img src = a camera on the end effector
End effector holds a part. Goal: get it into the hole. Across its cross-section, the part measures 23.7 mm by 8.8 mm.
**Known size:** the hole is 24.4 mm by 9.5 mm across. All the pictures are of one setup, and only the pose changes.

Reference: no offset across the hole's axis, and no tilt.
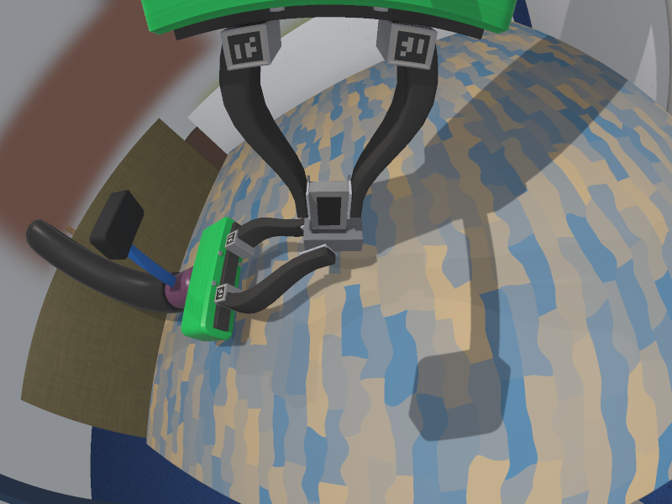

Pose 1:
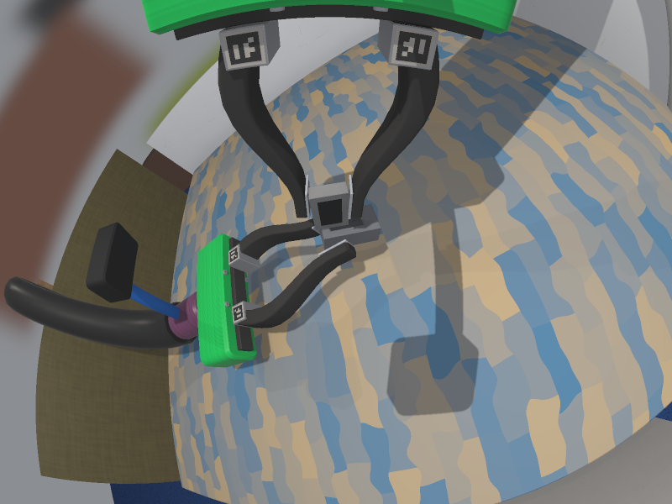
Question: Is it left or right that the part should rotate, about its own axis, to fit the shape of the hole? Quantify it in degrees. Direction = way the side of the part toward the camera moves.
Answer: Right, 4°
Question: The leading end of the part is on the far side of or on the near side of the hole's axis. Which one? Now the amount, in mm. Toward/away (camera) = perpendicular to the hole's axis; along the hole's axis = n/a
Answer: Near side, 2 mm
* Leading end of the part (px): (331, 222)

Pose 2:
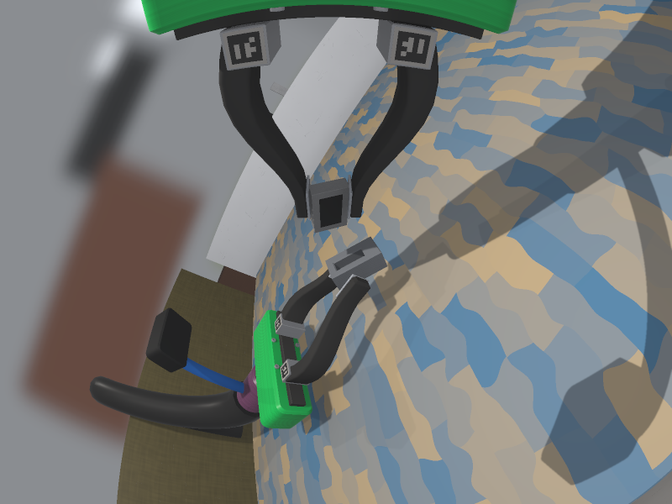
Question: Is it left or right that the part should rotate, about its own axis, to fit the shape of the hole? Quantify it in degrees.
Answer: Right, 2°
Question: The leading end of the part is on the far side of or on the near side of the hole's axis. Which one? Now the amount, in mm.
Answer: Far side, 4 mm
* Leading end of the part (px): (329, 224)

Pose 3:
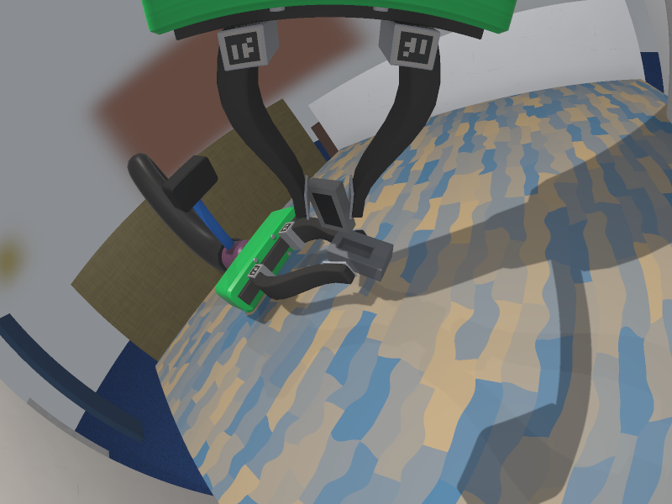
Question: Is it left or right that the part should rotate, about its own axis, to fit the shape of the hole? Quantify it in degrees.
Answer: Right, 2°
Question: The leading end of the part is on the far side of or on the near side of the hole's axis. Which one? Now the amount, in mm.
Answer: Far side, 12 mm
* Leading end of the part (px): (338, 226)

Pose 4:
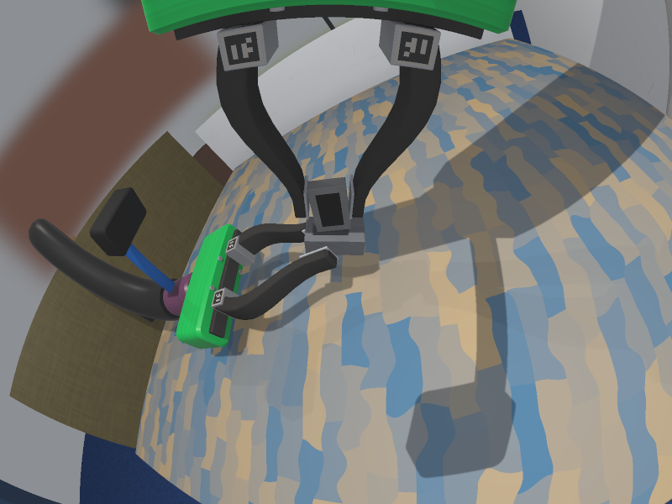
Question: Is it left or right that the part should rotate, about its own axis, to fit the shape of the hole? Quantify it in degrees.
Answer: Left, 1°
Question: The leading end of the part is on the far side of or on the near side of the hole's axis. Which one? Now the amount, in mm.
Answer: Far side, 1 mm
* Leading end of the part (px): (334, 226)

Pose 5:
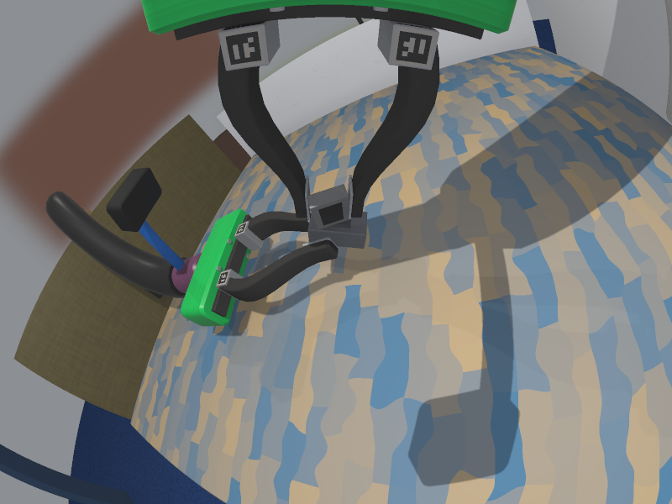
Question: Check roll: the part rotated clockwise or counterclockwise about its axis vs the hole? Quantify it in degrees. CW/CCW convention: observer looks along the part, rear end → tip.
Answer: Counterclockwise, 24°
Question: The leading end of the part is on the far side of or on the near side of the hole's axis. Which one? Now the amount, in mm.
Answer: Near side, 2 mm
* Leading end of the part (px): (332, 219)

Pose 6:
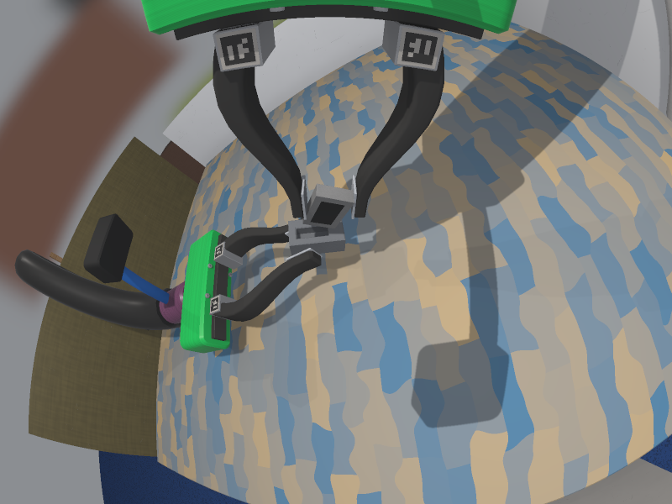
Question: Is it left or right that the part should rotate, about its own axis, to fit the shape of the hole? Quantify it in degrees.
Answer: Right, 7°
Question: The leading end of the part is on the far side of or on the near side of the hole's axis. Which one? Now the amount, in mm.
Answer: Near side, 1 mm
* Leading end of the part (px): (319, 221)
